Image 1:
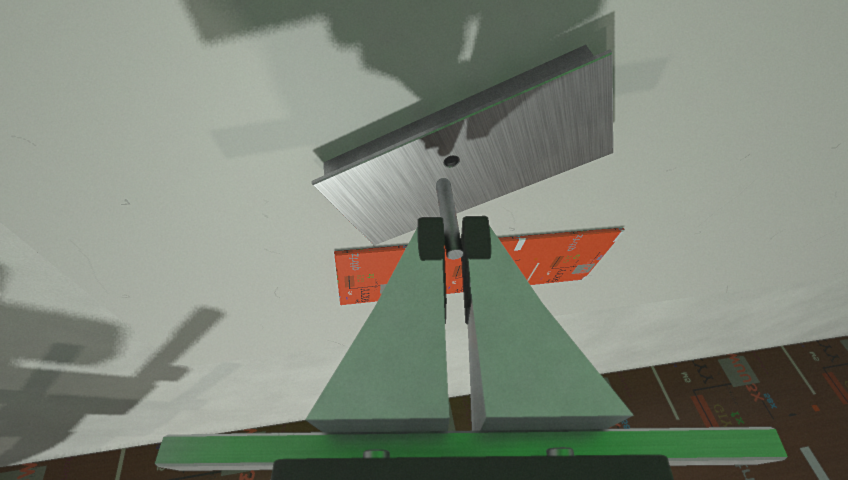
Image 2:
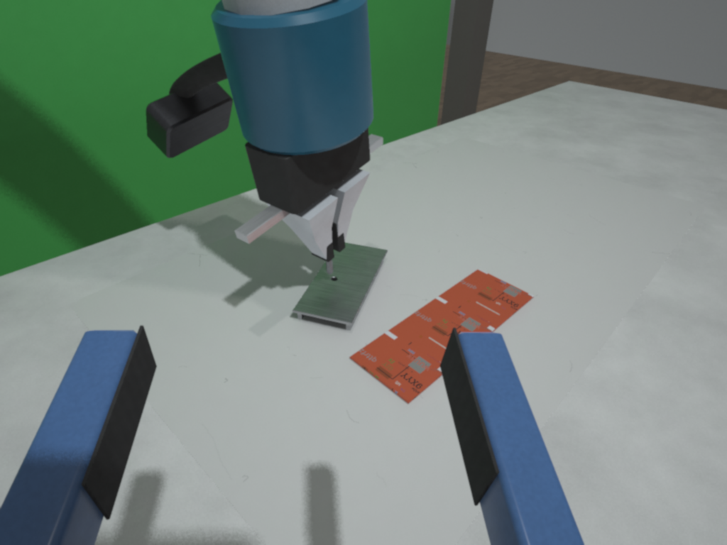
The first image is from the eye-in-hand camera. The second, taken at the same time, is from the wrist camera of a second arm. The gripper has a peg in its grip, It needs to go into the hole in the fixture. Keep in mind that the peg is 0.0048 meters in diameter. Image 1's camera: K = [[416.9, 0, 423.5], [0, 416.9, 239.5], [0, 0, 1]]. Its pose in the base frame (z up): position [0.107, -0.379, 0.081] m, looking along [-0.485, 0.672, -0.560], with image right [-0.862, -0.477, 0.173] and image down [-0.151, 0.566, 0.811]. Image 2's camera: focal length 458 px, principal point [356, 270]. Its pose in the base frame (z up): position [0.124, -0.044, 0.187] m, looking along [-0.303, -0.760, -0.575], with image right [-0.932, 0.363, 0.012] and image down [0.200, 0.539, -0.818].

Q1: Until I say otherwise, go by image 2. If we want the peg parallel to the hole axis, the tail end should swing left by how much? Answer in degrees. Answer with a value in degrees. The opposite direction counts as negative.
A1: -2.7
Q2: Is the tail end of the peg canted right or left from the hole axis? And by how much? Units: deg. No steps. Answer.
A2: 2.7 degrees left
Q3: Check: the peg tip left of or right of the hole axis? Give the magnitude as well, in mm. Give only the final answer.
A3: 3.0 mm left
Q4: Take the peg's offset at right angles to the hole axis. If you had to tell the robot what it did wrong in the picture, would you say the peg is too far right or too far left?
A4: I'd say it's too far left.
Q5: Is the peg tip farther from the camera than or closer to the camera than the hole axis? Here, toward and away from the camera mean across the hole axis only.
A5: Closer
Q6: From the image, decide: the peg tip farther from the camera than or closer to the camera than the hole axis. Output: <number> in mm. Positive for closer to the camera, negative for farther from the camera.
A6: 3.4
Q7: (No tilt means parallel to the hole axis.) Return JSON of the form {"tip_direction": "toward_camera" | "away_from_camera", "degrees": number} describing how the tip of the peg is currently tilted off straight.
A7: {"tip_direction": "away_from_camera", "degrees": 3.4}
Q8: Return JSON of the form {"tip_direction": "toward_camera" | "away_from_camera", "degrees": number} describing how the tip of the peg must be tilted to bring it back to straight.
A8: {"tip_direction": "toward_camera", "degrees": 3.4}
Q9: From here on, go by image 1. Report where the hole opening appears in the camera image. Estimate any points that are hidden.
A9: [451, 161]
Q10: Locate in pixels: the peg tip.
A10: [442, 180]
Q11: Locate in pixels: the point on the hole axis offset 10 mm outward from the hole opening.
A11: [458, 184]
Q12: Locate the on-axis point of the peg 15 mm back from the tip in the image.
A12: [448, 217]
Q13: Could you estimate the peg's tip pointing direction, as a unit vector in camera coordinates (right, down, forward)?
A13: [-0.10, -0.82, 0.56]
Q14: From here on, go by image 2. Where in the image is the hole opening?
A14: [334, 278]
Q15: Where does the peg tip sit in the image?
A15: [330, 273]
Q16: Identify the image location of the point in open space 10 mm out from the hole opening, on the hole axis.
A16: [334, 267]
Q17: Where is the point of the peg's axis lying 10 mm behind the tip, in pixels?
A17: [329, 262]
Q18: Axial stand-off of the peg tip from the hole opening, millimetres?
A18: 7.3 mm
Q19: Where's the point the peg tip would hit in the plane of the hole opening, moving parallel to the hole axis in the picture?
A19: [330, 281]
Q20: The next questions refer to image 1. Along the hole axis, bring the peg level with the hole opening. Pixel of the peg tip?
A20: [437, 163]
